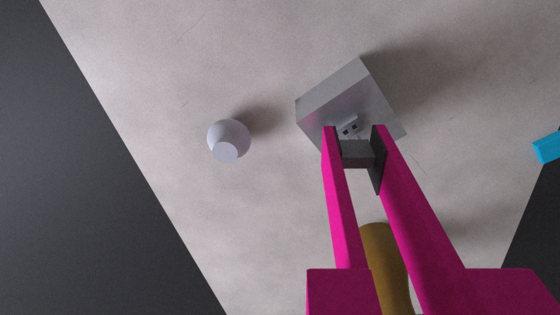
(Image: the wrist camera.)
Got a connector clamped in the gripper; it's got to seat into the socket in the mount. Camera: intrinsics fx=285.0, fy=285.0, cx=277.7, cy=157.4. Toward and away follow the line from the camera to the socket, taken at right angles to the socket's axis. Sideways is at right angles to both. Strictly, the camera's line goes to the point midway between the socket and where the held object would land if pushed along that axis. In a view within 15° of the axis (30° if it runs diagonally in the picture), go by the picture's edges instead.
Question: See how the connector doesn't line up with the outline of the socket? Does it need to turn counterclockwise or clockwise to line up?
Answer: counterclockwise
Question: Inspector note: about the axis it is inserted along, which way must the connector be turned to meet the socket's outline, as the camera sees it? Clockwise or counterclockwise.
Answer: counterclockwise
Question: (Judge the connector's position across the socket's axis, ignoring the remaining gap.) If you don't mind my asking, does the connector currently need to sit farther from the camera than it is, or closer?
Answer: closer
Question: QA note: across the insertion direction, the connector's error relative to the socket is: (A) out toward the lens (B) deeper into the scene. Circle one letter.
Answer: B
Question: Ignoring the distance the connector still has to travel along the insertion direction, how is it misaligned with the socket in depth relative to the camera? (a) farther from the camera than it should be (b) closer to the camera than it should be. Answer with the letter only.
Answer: a
